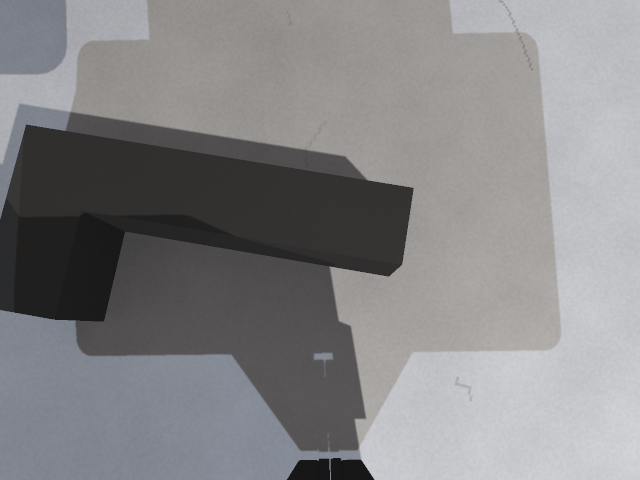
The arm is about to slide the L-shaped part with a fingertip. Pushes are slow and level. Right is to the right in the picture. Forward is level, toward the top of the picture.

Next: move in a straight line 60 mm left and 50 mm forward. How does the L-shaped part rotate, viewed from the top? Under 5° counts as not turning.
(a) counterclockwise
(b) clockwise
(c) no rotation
b
